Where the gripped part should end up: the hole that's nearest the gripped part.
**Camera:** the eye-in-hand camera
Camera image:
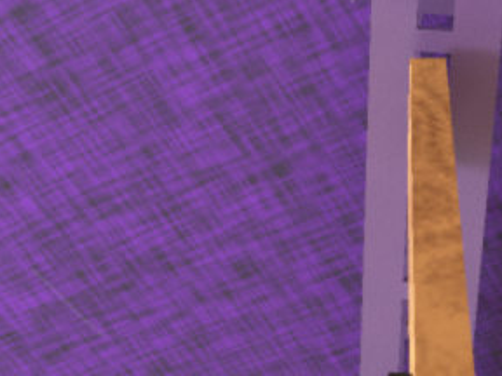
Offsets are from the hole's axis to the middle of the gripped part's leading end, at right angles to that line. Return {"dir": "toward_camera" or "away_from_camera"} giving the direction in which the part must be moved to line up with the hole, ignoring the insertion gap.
{"dir": "away_from_camera"}

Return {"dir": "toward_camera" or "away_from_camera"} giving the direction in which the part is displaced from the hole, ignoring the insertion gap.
{"dir": "toward_camera"}

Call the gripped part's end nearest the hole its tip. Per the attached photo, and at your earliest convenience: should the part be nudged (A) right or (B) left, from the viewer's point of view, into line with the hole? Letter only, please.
A

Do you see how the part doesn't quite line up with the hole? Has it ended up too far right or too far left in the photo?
It's ended up too far left.

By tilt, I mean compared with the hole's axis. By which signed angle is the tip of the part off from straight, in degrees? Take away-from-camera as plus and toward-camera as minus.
-6.1°

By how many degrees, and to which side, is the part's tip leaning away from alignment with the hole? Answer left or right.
6.7 degrees, left

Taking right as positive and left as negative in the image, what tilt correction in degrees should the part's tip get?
6.7°

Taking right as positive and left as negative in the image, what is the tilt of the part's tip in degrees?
-6.7°
